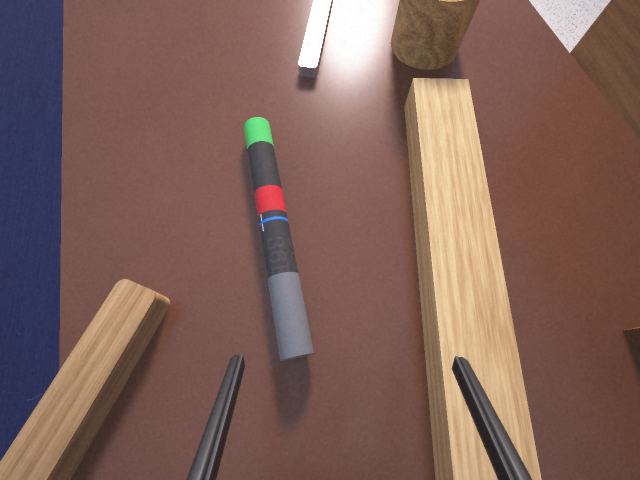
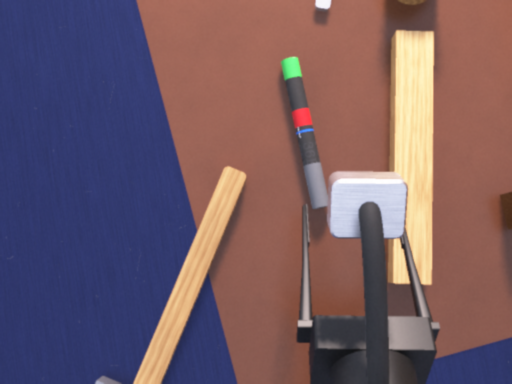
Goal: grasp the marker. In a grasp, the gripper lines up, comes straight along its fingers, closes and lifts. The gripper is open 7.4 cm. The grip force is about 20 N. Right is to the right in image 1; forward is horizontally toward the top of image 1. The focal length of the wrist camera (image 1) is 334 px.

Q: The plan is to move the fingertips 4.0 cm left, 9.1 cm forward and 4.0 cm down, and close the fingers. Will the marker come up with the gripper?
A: Yes.
